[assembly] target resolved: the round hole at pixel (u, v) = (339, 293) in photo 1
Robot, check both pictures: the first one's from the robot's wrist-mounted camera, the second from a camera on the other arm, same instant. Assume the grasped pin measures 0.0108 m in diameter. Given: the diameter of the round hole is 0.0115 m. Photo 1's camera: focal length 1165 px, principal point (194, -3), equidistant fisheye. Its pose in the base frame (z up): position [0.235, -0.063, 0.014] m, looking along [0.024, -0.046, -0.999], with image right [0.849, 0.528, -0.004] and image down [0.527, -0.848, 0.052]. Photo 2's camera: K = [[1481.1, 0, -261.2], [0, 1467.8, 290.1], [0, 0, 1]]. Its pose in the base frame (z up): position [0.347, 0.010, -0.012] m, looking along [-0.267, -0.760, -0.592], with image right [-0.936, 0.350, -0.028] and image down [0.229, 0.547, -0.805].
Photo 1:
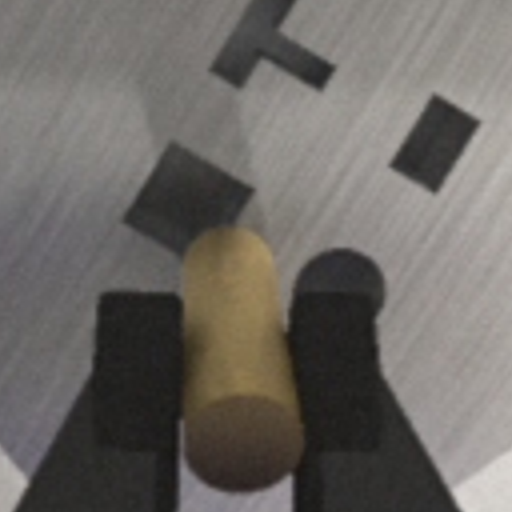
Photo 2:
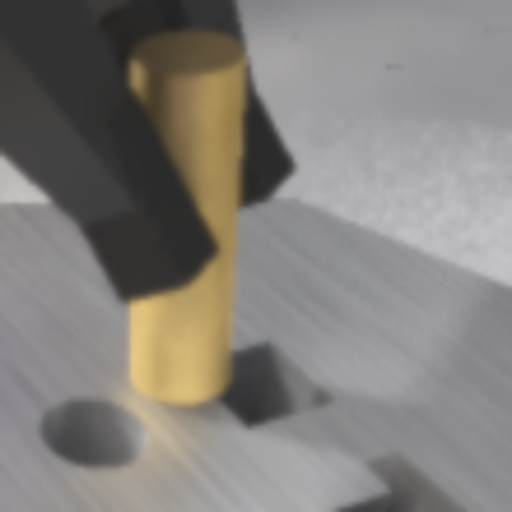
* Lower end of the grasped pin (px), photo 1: (227, 267)
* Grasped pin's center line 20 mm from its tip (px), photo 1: (234, 344)
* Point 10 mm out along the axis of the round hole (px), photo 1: (350, 319)
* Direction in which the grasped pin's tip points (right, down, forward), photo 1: [-0.01, -0.18, 0.98]
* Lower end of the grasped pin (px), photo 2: (180, 374)
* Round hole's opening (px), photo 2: (93, 432)
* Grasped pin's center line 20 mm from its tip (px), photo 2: (183, 222)
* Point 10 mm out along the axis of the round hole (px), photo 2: (104, 361)
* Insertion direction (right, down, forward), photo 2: [0.03, 0.81, 0.59]
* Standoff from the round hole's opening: 0.0008 m
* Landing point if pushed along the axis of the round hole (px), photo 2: (178, 380)
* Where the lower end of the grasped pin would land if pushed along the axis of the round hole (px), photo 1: (227, 265)

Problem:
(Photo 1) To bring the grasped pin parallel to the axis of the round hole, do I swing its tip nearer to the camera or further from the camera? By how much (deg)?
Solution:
7.3° further

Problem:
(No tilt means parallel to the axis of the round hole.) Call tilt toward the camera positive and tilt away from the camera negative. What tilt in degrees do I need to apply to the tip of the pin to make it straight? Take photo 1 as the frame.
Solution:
-7.3°

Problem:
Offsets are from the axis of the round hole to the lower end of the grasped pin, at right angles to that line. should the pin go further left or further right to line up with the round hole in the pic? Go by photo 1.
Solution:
further right

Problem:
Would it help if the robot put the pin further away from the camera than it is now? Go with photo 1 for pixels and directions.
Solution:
Yes

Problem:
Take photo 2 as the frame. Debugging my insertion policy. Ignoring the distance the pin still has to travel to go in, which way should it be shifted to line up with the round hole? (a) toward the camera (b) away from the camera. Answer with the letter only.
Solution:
a

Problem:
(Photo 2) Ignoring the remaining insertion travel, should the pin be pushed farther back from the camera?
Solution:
No.
